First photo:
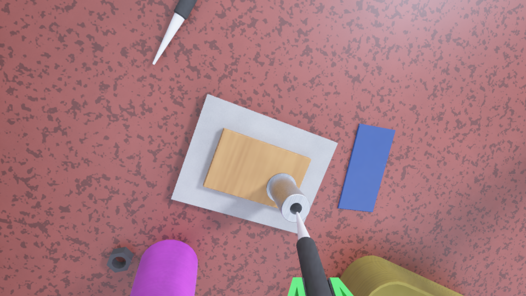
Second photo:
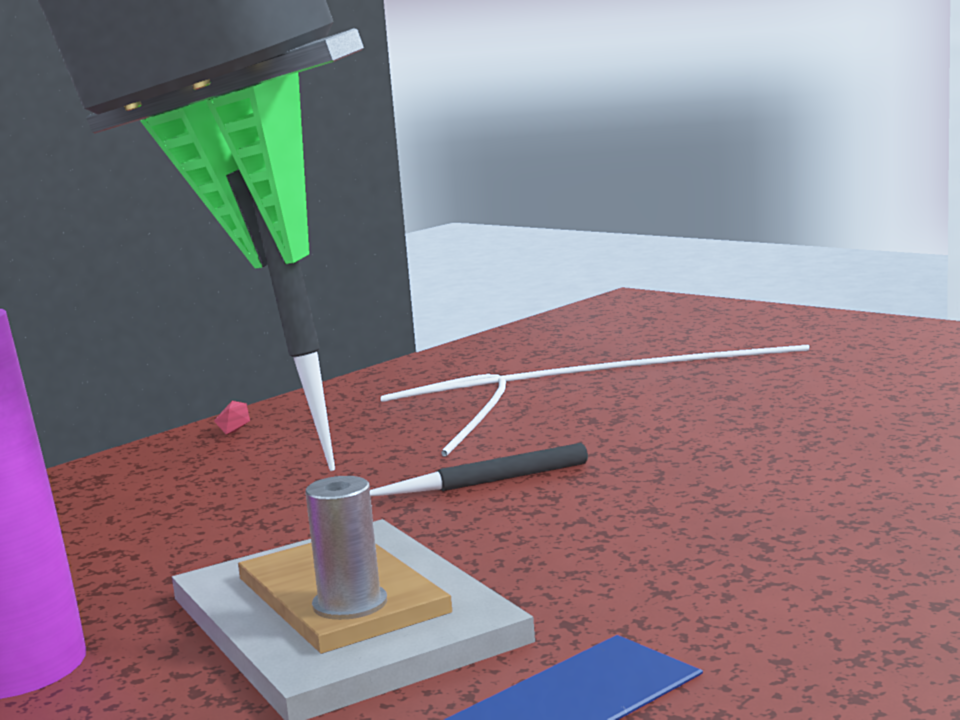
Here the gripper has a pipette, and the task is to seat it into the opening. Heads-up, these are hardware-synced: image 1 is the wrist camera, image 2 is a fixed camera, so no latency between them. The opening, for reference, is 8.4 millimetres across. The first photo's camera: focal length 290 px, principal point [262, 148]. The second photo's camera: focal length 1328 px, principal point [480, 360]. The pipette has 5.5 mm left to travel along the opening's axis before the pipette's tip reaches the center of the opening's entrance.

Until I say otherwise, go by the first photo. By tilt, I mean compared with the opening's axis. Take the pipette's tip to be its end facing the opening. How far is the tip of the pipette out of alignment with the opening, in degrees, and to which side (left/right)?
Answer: 11 degrees, right
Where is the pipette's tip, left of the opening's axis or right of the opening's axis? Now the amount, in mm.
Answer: 0.8 mm left
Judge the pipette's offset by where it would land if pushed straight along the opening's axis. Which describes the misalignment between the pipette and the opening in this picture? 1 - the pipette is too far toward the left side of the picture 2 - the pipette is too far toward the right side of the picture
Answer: 1
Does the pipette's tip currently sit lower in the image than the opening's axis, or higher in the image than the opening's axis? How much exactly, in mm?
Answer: 0.5 mm lower
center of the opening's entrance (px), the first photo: [296, 208]
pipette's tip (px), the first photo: [297, 213]
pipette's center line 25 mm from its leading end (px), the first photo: [302, 232]
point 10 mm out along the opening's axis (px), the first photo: [300, 215]
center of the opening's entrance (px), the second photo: [337, 486]
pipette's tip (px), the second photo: [332, 469]
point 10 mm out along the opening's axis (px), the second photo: [333, 456]
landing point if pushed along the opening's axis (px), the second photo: [334, 486]
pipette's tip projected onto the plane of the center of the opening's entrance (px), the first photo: [294, 209]
